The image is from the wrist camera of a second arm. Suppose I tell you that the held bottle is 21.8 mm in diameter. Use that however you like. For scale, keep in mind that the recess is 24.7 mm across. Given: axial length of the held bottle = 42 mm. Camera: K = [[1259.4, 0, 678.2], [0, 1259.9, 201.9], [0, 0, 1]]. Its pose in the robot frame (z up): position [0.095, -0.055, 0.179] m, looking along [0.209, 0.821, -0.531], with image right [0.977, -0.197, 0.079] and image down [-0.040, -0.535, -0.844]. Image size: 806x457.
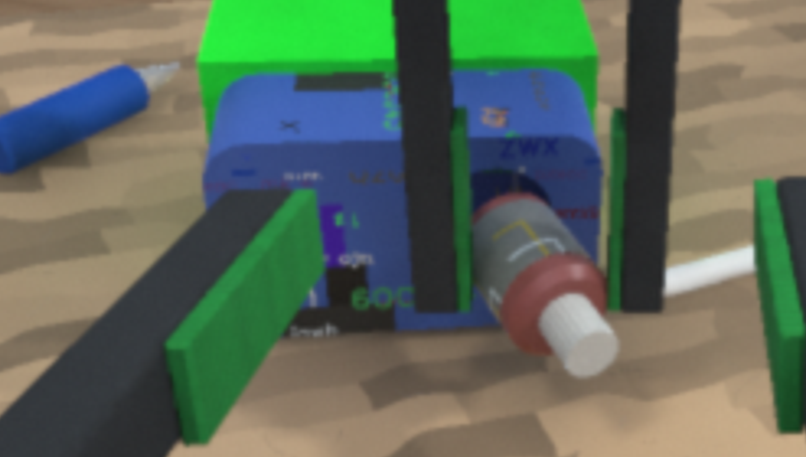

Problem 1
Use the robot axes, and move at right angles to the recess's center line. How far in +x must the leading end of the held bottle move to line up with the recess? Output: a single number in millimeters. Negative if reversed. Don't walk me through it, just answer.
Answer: -1

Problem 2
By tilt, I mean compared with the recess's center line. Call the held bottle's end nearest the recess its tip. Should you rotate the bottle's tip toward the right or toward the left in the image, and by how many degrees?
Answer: Toward the right, 18°

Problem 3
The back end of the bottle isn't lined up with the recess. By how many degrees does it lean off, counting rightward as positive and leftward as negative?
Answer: +18°

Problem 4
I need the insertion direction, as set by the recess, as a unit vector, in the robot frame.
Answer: [0.00, 1.00, 0.00]

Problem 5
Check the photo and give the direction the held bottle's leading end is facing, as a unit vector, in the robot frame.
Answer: [-0.32, 0.95, 0.03]

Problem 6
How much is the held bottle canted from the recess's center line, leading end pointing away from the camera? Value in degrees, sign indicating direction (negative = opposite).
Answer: -4

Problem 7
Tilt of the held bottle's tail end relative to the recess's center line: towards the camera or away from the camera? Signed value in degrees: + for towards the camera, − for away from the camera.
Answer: -4

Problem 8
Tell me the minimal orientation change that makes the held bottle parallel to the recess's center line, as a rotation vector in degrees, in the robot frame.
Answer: [-2, 0, -19]

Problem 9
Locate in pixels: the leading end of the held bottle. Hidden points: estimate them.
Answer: (502, 233)

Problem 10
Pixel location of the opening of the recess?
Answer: (494, 218)

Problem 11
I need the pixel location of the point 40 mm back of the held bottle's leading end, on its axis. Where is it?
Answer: (588, 348)

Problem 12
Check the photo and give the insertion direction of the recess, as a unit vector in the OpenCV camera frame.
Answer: [-0.20, -0.54, 0.82]

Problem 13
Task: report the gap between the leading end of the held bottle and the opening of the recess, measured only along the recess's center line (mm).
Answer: 5 mm

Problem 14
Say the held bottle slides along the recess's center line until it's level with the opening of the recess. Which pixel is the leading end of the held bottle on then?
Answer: (500, 219)

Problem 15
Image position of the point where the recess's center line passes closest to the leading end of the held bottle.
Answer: (496, 231)
